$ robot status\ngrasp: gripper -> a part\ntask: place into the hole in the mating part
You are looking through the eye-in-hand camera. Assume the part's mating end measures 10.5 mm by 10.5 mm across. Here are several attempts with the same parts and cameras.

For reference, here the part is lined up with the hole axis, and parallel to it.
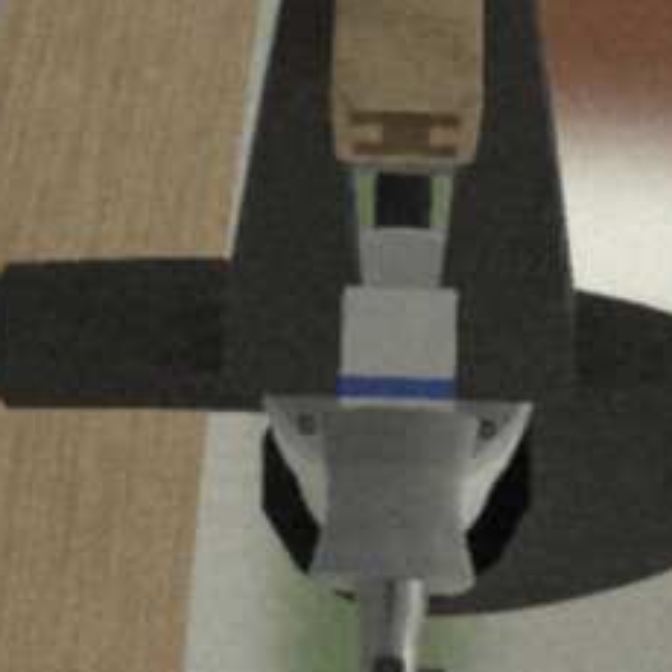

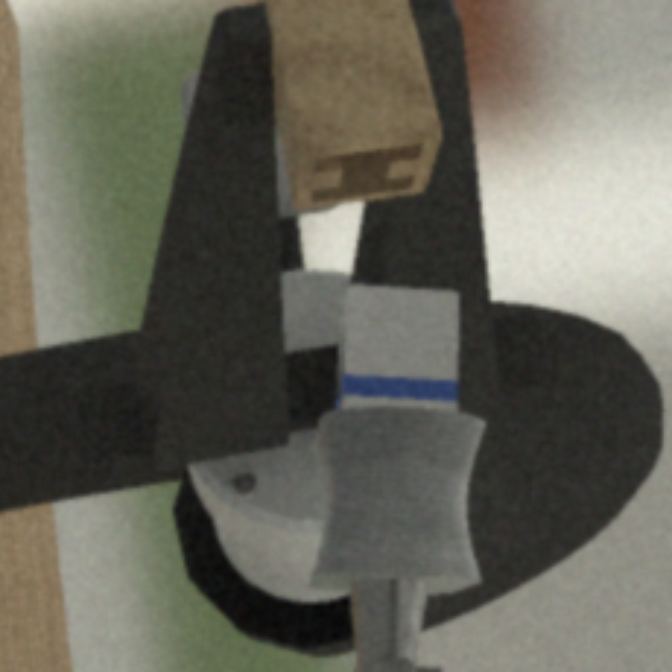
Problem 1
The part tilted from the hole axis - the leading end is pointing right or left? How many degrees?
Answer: Right, 13°
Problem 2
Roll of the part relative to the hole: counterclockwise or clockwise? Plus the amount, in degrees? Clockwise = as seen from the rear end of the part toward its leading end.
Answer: Clockwise, 1°
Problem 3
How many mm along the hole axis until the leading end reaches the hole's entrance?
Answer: 15.5 mm

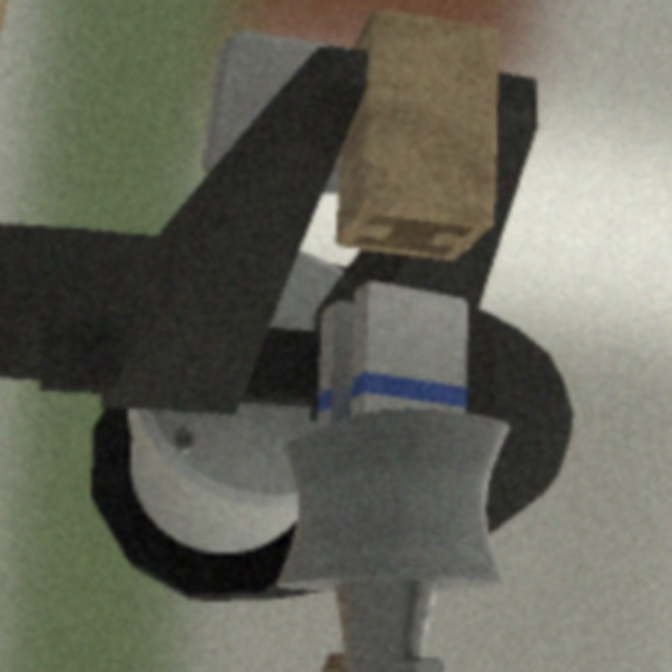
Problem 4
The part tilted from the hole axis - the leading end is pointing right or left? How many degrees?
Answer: Left, 1°
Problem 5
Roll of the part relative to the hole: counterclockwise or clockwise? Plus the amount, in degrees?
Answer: Clockwise, 14°
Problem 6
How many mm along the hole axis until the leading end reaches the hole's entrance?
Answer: 11.4 mm

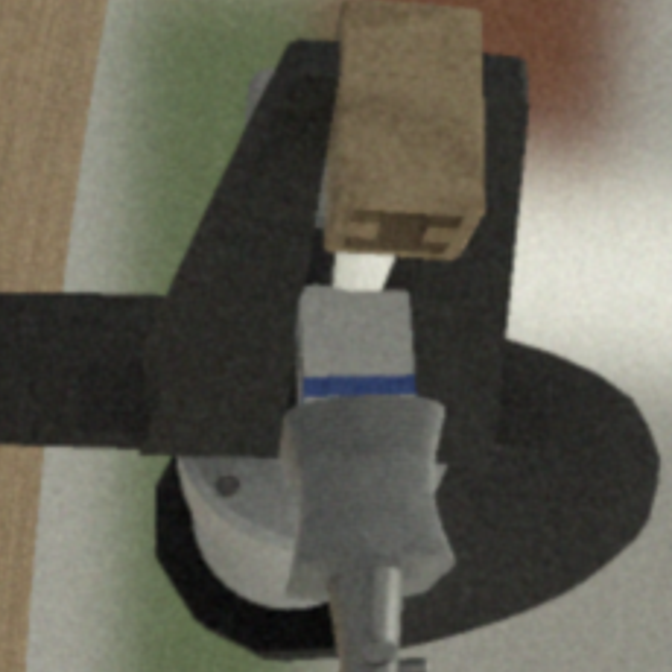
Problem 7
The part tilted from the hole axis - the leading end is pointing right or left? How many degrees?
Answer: Left, 4°
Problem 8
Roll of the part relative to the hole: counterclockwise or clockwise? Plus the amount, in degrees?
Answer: Counterclockwise, 1°
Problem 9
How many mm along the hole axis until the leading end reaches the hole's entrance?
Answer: 8.7 mm

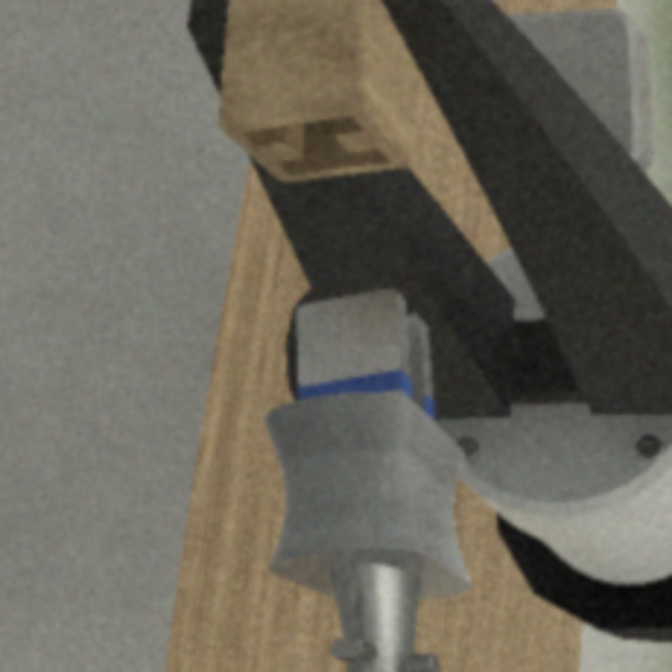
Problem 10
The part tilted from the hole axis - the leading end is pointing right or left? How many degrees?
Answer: Left, 4°
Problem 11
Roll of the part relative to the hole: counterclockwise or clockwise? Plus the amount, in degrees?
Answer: Clockwise, 1°
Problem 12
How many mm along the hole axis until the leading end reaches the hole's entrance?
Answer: 13.3 mm
